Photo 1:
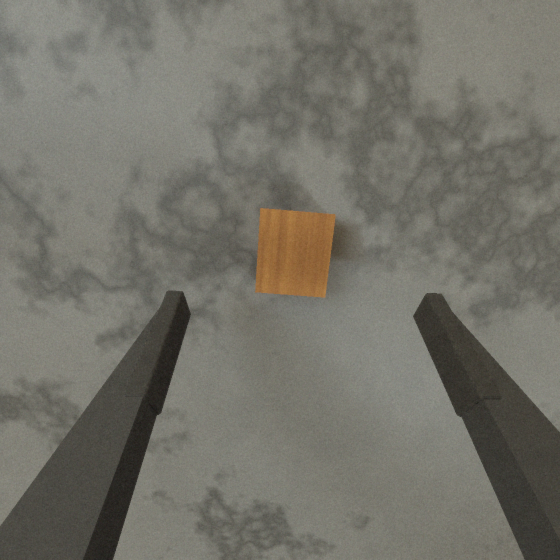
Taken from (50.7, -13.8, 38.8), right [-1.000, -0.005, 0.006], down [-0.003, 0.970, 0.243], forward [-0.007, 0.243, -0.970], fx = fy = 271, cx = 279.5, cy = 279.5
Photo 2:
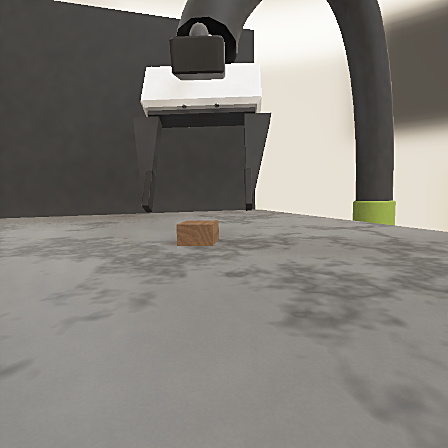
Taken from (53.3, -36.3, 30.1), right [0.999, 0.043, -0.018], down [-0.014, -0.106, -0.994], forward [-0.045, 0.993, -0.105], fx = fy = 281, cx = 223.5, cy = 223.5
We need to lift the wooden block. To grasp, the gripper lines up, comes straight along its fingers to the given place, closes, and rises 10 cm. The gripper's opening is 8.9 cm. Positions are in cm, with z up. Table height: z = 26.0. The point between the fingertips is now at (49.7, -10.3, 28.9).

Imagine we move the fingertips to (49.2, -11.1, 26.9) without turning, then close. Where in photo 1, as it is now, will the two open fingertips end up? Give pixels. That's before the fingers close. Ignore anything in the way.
(212, 272) and (409, 274)

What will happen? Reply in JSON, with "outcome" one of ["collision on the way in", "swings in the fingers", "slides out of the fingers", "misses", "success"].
{"outcome": "success"}

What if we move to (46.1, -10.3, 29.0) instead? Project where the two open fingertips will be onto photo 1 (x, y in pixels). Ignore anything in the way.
(279, 303) and (511, 306)

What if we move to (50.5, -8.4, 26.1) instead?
(191, 321) and (368, 322)

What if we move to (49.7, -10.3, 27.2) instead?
(199, 290) and (399, 292)

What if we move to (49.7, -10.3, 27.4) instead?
(199, 291) and (400, 293)
